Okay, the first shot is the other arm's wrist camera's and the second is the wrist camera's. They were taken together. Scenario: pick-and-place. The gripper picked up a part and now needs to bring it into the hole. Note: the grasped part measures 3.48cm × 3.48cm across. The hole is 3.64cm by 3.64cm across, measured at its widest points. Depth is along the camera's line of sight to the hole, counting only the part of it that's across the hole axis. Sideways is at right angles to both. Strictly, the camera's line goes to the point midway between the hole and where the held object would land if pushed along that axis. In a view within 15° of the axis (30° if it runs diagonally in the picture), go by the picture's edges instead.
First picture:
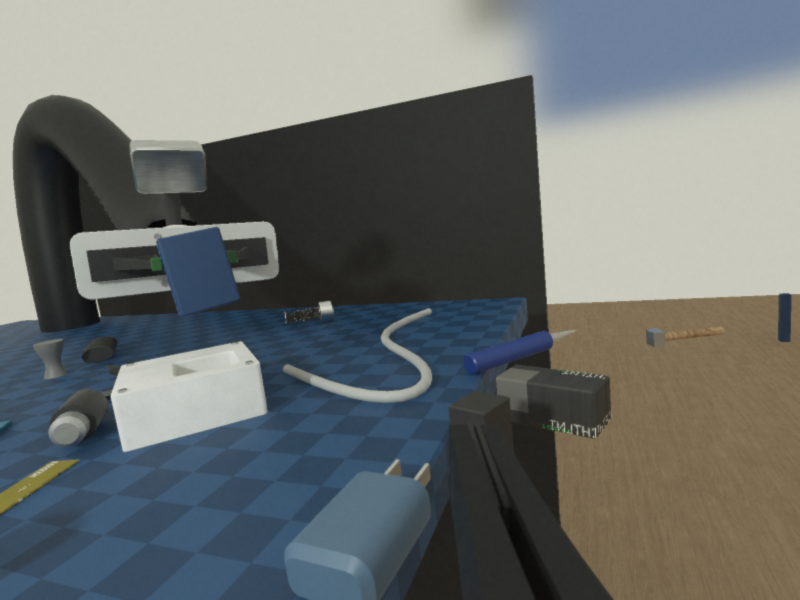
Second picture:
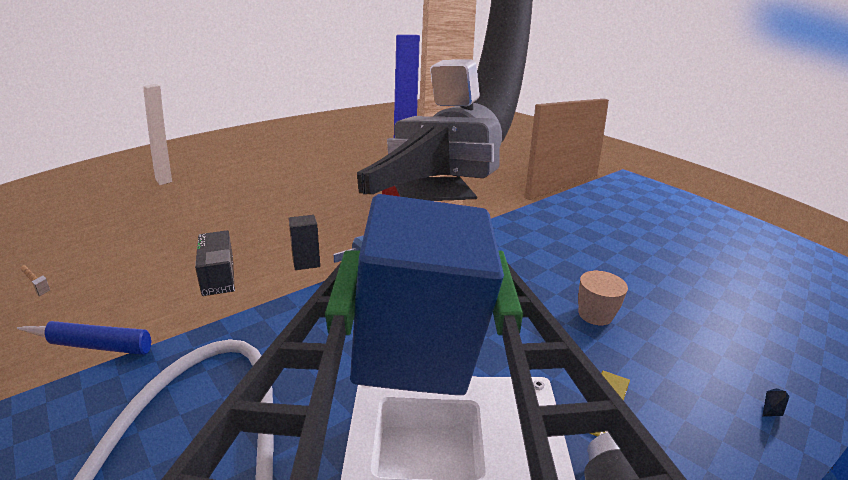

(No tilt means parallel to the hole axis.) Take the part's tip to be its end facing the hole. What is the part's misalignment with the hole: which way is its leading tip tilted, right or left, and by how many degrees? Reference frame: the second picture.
Left, 6 degrees
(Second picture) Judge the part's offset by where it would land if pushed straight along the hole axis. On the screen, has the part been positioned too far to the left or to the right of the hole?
It has been positioned too far to the left.
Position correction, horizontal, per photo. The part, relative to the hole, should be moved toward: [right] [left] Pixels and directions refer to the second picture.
Right
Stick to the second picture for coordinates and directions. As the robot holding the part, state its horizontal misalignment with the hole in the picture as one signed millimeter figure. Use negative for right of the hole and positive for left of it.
+7.7 mm
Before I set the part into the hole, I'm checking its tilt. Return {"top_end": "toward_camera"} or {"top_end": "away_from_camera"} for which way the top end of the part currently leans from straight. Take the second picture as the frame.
{"top_end": "toward_camera"}
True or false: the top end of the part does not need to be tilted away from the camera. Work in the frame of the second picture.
False
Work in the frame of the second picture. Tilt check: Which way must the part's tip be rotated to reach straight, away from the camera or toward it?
The tip must be rotated 5° toward the camera.
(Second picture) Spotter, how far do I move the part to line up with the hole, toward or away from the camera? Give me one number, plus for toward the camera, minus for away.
+6.4 mm
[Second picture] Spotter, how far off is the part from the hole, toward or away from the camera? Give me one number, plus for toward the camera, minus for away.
-6.4 mm
